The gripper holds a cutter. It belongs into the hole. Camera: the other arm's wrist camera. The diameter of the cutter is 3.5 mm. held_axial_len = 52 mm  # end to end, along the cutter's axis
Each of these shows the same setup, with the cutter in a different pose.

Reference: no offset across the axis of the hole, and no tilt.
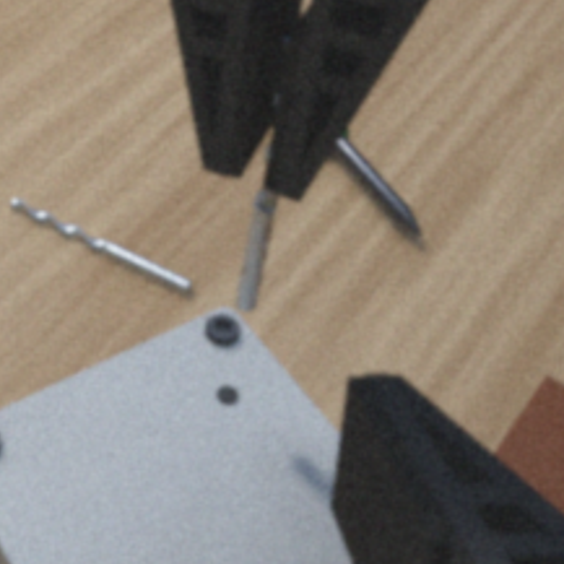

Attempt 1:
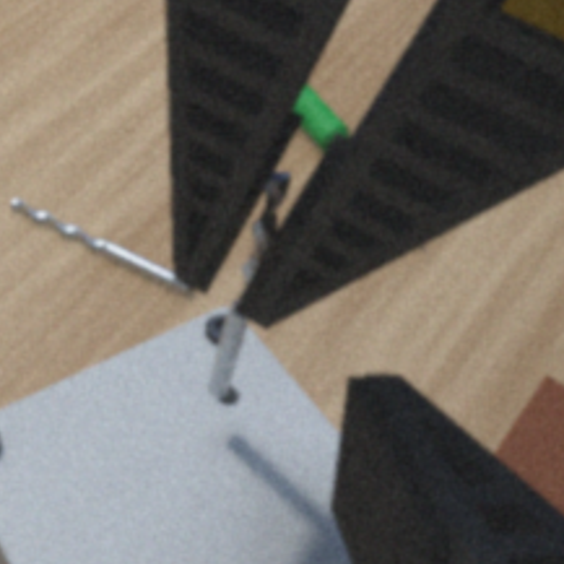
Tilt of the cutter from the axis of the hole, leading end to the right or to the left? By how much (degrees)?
Left, 3 deg
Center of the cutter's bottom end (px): (217, 390)
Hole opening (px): (228, 395)
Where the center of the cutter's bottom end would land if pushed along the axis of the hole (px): (212, 419)
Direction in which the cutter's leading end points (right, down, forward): [-0.03, 0.63, 0.77]

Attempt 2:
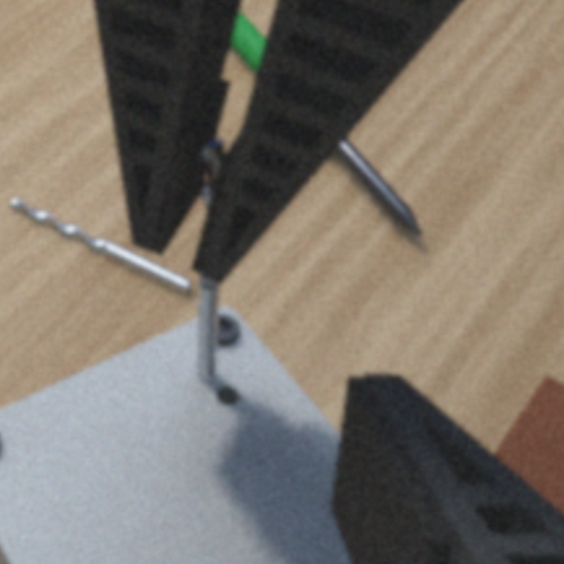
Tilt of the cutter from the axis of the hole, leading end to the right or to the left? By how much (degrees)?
Right, 5 deg
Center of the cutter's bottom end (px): (206, 372)
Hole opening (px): (228, 395)
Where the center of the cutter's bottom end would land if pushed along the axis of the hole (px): (206, 373)
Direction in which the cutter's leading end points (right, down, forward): [0.08, 0.73, 0.68]
